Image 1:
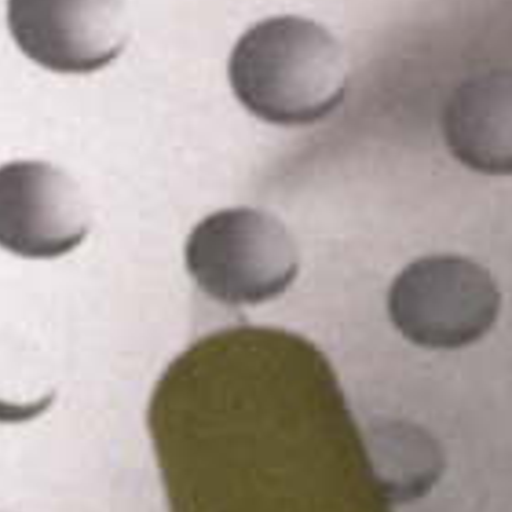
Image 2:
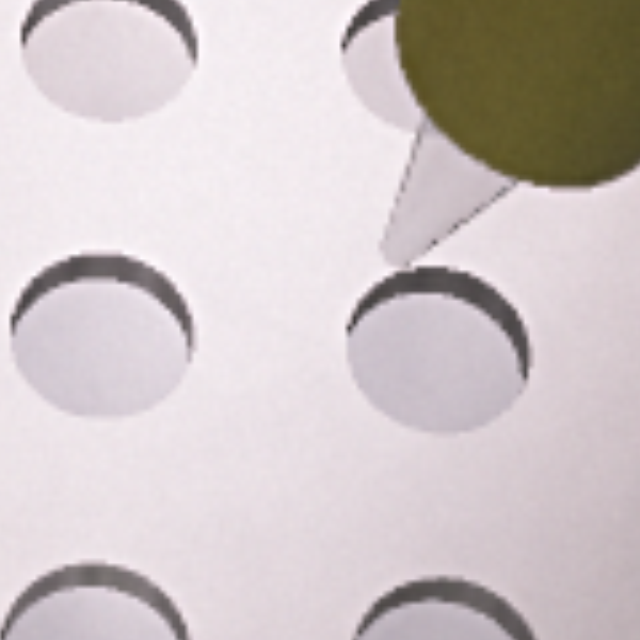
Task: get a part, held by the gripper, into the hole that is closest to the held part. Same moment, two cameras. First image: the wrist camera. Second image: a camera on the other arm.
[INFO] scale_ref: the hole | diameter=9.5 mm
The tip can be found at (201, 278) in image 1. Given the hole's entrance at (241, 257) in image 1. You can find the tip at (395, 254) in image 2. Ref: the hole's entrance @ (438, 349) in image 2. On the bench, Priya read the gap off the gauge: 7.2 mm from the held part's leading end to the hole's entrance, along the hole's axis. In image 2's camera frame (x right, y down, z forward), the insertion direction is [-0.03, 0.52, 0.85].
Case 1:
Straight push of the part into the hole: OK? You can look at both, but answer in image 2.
Not yet. Swing the part's rear end 13° to the left and 8° nearer to the camera, pivoting on its tip. Shift the part 3 mm to the right and 1 mm nearer to the camera. Then guide it straight in.
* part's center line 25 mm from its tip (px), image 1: (262, 465)
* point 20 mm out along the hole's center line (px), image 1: (221, 396)
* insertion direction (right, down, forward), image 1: [0.00, -0.54, 0.84]
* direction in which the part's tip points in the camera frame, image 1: [-0.25, -0.52, 0.82]
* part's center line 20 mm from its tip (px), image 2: (549, 39)
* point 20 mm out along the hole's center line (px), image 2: (490, 163)
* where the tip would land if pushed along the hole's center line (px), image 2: (379, 318)
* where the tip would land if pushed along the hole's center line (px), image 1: (209, 232)
